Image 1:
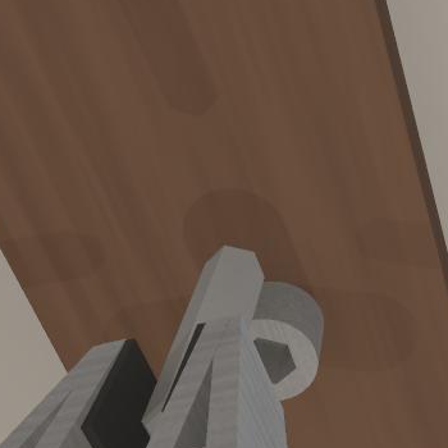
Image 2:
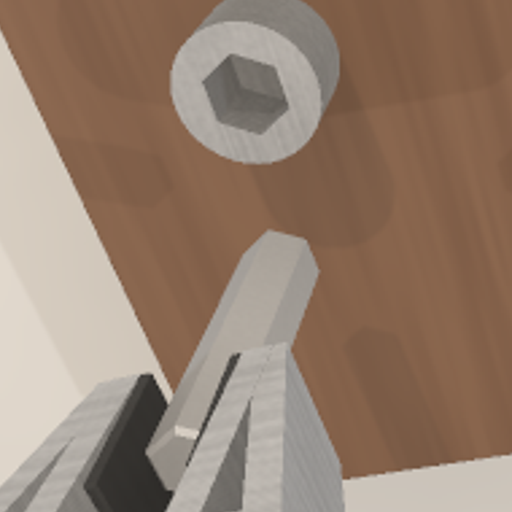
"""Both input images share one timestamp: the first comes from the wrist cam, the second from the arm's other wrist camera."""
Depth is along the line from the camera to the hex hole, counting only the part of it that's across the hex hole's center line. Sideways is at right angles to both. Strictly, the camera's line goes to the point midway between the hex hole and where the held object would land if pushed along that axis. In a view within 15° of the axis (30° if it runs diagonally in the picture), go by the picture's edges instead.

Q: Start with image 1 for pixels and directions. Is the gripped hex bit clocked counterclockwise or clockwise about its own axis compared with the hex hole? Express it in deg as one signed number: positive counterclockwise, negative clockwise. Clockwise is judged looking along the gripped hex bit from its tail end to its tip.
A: 2
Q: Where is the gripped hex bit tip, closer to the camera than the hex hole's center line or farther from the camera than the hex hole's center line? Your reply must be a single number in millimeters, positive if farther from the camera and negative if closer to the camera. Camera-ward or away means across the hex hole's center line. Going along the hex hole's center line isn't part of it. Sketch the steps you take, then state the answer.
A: Image 1: tip at (235, 268), hex hole at (267, 361)
Image 2: tip at (282, 260), hex hole at (246, 94)
Let g be the gap along the axis, d the offset away from image 1's camera, and s the offset to the right in image 1
s ≈ -8.5 mm
In image 1 it looks -12.6 mm out along the axis: 0.6 g + 0.8 d + 0.04 s = -12.6
In image 2 it looks 13.7 mm out along the axis: 0.45 g - 0.85 d + 0.28 s = 13.7
Solving: g = 2.8 mm, d = -17.4 mm
=> -17.4
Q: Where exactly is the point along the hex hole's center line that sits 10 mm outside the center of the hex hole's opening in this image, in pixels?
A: (258, 399)
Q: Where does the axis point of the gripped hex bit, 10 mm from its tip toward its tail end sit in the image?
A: (223, 304)
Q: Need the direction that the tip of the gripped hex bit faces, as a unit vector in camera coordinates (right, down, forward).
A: [-0.02, -0.51, 0.86]
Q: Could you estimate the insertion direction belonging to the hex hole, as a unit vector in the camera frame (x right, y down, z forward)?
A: [-0.02, -0.51, 0.86]
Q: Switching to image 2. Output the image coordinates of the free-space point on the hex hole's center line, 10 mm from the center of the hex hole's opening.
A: (222, 131)
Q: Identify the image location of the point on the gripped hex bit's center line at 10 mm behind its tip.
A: (263, 305)
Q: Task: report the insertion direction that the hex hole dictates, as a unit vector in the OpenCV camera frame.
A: [0.03, -0.52, 0.85]
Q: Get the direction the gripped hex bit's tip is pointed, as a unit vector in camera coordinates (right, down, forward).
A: [0.03, -0.52, 0.85]
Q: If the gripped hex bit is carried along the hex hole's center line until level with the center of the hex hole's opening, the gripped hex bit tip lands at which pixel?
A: (288, 248)
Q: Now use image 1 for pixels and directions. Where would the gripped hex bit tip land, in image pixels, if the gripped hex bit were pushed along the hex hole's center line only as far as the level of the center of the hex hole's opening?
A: (238, 259)
